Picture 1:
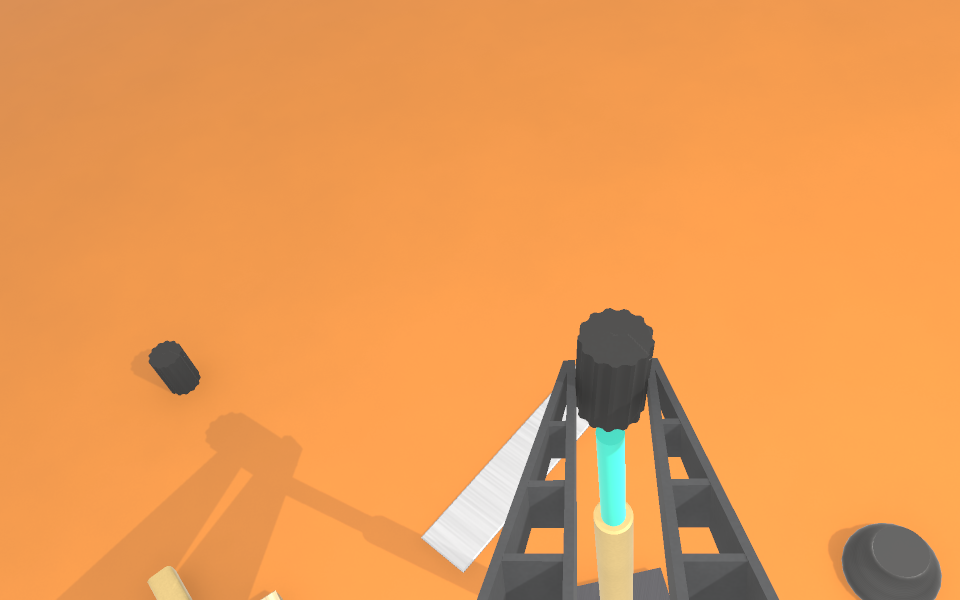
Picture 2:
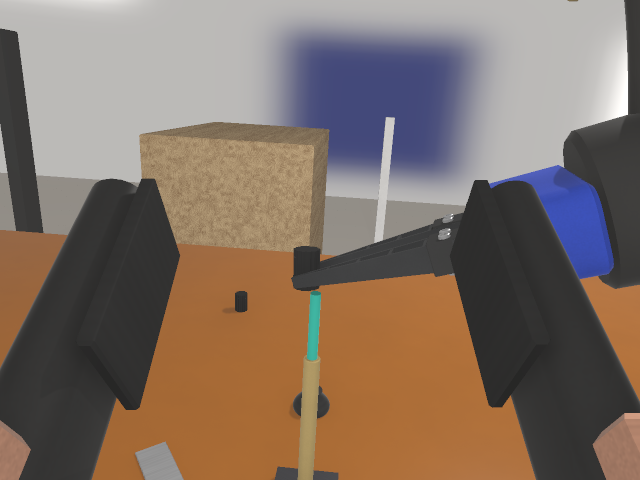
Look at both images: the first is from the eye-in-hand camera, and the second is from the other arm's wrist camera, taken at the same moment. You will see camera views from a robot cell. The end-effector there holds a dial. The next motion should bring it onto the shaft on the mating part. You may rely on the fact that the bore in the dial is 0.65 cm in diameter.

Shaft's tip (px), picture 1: (610, 432)
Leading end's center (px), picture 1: (609, 402)
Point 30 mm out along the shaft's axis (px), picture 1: (607, 352)
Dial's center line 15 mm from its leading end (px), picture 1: (613, 359)
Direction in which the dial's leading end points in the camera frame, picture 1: [0.05, 0.66, 0.75]
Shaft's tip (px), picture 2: (315, 293)
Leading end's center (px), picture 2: (306, 287)
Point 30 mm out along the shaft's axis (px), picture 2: (318, 242)
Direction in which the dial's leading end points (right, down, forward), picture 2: [-0.02, 0.98, 0.20]
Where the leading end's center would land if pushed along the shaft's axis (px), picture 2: (306, 291)
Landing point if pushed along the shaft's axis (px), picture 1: (609, 408)

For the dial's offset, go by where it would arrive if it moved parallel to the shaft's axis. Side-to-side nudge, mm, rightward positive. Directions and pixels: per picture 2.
6 mm

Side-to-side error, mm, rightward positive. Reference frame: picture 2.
-6 mm

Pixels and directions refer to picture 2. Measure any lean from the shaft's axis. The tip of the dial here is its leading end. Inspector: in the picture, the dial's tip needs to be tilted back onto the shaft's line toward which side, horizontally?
Left

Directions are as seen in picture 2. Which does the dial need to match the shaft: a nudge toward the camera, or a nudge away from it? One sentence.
It needs a nudge toward the camera.

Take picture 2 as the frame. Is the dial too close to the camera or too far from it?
Too far

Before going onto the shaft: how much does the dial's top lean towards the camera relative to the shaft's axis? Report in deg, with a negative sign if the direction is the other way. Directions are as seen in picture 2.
-6

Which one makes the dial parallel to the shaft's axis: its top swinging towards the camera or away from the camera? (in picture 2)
Towards

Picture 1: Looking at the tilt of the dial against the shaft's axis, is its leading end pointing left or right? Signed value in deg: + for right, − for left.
-5

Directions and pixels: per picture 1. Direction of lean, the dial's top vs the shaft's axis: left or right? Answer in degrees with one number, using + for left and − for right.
-5
